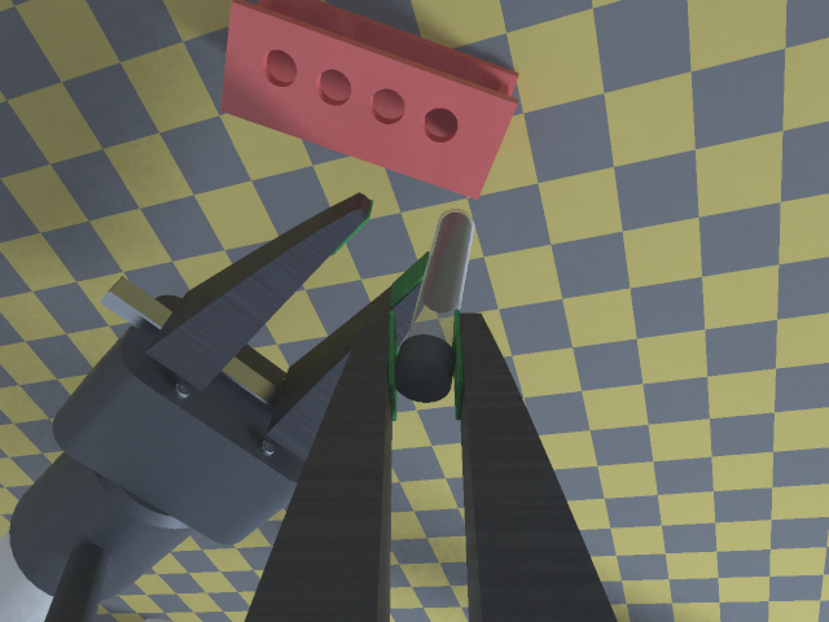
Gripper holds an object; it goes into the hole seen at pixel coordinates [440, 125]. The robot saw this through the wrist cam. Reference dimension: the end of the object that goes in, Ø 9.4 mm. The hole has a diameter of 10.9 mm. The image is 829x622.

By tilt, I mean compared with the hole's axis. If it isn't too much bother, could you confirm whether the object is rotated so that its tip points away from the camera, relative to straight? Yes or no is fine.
No
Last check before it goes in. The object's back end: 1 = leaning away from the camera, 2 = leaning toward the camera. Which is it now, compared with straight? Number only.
1
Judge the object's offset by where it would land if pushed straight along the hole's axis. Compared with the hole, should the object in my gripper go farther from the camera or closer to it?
It should go closer to the camera.
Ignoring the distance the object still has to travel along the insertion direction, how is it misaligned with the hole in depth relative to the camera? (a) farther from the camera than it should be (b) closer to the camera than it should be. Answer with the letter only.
a
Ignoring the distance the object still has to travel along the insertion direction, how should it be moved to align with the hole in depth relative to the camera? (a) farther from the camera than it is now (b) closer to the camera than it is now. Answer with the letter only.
b
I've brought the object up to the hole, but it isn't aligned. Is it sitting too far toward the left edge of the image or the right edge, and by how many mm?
The right edge, 11 mm
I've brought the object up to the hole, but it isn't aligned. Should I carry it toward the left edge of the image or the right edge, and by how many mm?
The left edge, 11 mm
